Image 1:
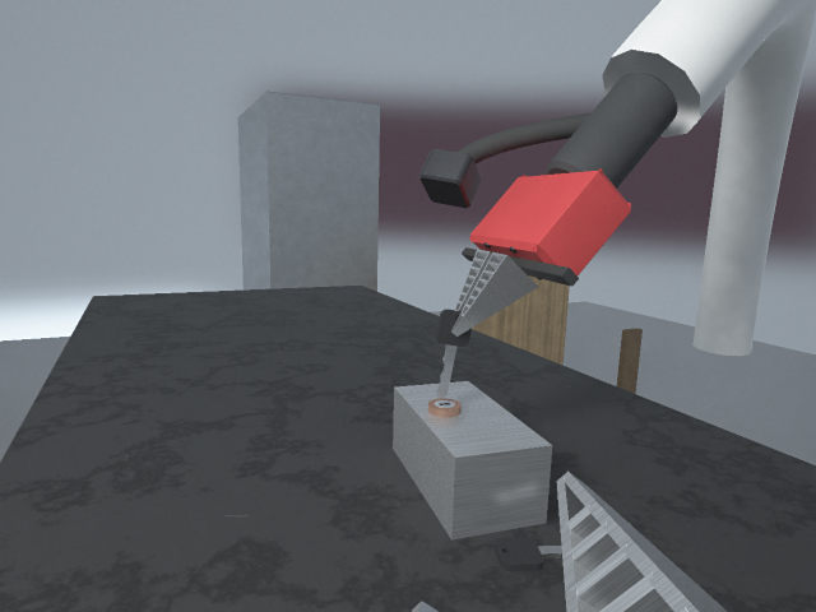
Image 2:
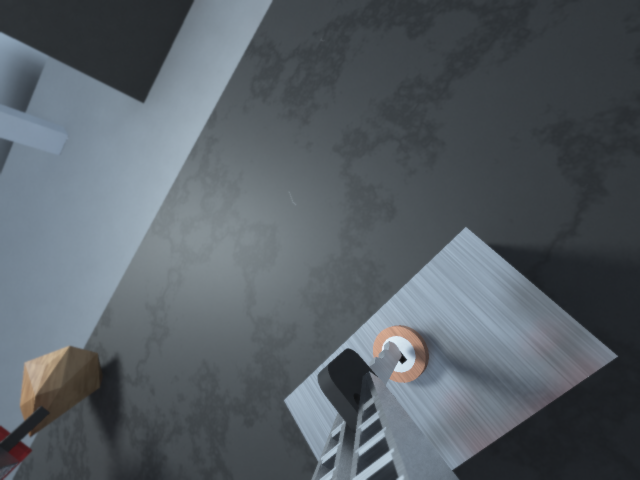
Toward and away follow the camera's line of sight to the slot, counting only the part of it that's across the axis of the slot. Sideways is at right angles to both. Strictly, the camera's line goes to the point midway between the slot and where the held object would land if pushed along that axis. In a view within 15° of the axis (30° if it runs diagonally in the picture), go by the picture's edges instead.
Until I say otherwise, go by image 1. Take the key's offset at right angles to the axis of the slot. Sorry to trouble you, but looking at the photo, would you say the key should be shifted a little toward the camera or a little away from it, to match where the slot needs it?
toward

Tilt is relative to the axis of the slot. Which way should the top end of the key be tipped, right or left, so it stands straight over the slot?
It should be tipped left.

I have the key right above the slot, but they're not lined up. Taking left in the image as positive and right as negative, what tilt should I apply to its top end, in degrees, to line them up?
9°

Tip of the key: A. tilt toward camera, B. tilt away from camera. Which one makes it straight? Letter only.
B

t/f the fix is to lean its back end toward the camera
true

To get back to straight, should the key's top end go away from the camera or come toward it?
Toward

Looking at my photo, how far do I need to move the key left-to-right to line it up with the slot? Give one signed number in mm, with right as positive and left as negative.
+2.8 mm

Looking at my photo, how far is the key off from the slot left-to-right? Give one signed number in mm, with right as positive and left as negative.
-2.8 mm
